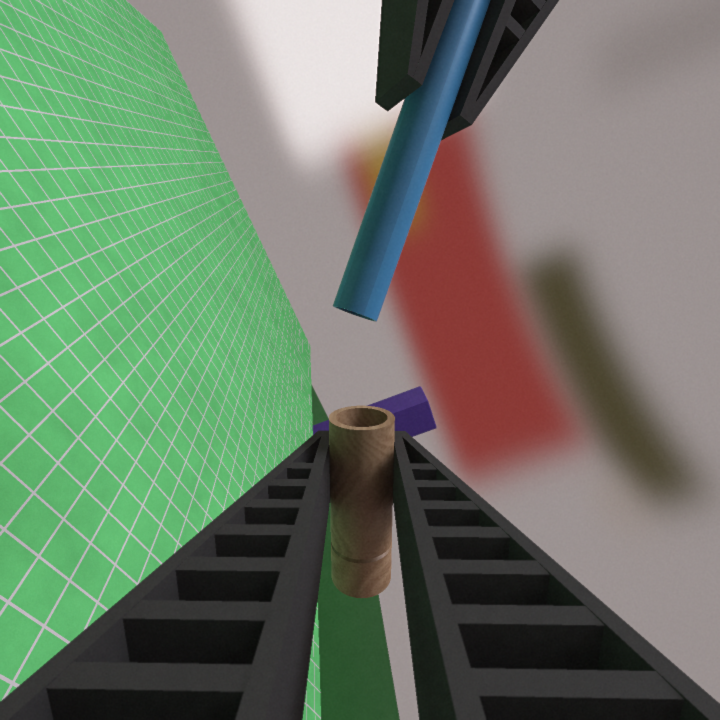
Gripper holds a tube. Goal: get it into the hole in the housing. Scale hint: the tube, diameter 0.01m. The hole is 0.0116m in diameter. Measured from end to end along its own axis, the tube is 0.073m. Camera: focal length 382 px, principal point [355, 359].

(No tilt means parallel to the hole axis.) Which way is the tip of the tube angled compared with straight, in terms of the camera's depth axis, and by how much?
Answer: Toward the camera, 10°
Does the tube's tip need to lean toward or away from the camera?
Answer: It needs to lean away from the camera.
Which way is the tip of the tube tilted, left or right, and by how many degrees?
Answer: Left, 19 degrees
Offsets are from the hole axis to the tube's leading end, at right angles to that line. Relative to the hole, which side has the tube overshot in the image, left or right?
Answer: Left
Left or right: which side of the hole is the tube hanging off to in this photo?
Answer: left
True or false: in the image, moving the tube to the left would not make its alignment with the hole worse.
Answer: False
